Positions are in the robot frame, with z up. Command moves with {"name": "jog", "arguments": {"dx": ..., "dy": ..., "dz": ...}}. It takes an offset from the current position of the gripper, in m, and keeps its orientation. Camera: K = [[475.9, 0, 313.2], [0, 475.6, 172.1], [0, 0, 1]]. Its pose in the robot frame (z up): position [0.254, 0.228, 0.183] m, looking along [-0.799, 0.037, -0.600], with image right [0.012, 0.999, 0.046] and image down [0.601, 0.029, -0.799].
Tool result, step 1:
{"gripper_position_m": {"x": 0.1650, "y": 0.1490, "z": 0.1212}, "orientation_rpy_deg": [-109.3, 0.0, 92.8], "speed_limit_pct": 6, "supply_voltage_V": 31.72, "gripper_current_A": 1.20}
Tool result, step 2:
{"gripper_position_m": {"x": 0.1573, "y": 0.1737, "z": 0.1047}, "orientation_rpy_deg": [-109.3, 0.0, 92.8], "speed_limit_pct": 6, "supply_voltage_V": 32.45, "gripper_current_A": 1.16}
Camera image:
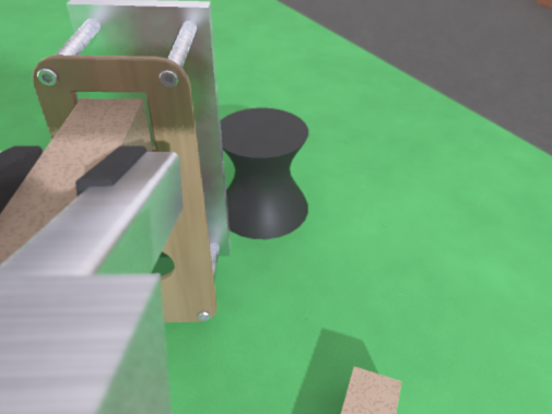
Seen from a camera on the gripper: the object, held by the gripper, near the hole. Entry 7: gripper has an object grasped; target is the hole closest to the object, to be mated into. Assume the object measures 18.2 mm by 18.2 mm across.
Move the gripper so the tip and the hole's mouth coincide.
{"name": "jog", "arguments": {"dx": -0.0002, "dy": -0.0005, "dz": 0.0005}}
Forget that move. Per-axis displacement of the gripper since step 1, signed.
{"x": -0.0077, "y": 0.0247, "z": -0.0165}
